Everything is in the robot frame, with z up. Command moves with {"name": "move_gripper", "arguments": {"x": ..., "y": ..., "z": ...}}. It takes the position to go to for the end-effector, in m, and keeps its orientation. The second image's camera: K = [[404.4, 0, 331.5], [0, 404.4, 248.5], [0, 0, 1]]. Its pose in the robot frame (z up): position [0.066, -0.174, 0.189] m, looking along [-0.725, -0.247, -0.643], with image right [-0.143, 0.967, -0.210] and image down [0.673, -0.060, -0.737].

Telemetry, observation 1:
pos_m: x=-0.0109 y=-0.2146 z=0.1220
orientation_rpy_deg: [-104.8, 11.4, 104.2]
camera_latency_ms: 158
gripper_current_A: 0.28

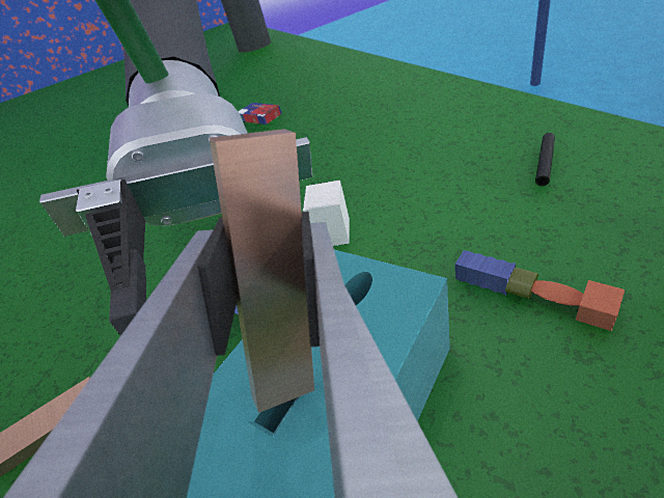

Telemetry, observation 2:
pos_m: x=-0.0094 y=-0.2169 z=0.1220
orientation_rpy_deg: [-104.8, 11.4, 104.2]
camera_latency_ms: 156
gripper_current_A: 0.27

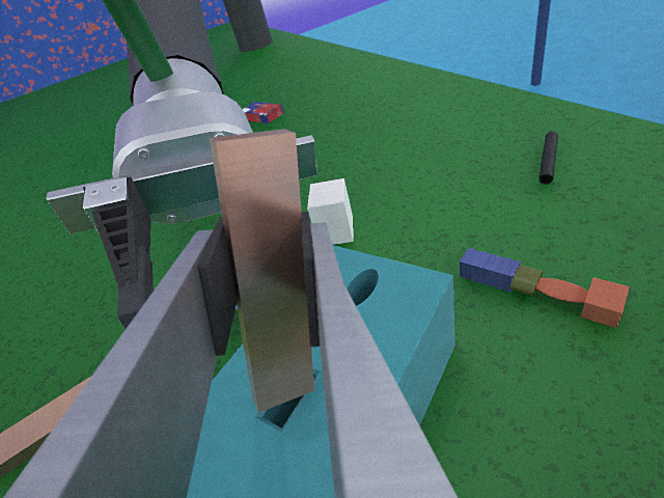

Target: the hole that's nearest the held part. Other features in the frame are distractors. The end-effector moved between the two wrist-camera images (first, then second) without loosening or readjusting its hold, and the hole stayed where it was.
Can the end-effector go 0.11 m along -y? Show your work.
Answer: Now at x=-0.0094 y=-0.2169 z=0.1220
Move by x=0.0000 y=-0.1100 z=0.0000
x: -0.0094 + 0.0000 = -0.0094
y: -0.2169 - 0.1100 = -0.3269
z: 0.1220 + 0.0000 = 0.1220
Answer: {"name": "move_gripper", "arguments": {"x": -0.0094, "y": -0.3269, "z": 0.1220}}
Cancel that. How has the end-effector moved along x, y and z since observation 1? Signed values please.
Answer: x=0.0015 y=-0.0023 z=0.0000
